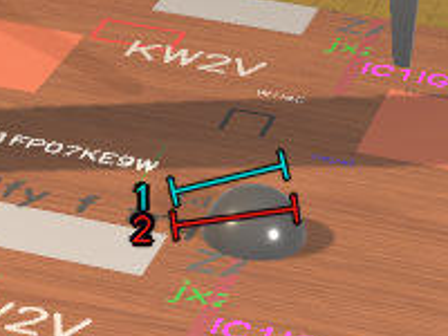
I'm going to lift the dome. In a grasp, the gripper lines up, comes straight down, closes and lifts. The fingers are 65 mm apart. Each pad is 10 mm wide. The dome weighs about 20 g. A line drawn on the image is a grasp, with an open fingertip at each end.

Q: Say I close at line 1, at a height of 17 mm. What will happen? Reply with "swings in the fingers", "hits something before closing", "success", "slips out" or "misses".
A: misses
